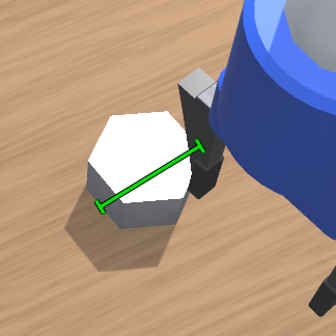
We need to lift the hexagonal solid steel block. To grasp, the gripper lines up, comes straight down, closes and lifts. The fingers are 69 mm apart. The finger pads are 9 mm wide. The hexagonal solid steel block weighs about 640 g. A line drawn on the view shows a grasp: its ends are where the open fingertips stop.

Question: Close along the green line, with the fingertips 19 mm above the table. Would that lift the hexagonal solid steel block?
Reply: Yes
